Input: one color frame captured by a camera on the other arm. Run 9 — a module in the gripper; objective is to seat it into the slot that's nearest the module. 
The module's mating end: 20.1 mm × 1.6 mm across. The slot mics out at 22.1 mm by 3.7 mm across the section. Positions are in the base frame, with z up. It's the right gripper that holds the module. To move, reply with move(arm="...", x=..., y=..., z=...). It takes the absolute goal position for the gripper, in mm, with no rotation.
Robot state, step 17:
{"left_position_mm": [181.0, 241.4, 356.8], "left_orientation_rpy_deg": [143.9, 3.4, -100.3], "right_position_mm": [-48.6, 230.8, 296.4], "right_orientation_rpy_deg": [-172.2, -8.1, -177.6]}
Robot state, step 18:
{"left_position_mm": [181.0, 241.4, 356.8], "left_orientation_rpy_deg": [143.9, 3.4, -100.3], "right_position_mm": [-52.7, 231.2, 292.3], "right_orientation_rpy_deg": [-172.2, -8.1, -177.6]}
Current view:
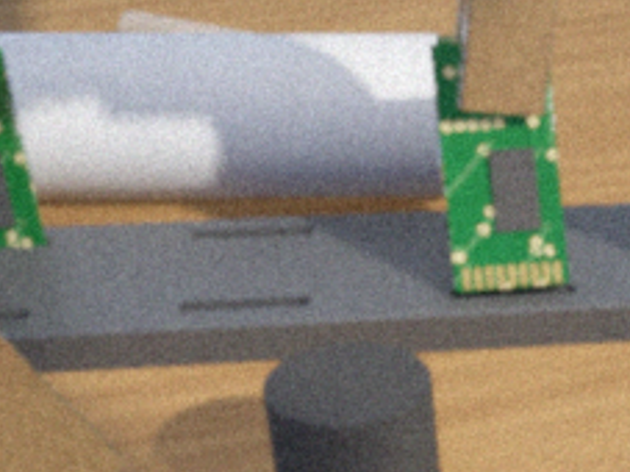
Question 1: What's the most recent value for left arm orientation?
[143.9, 3.4, -100.3]
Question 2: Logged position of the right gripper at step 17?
[-48.6, 230.8, 296.4]
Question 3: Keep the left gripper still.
move(arm="left", x=181.0, y=241.4, z=356.8)
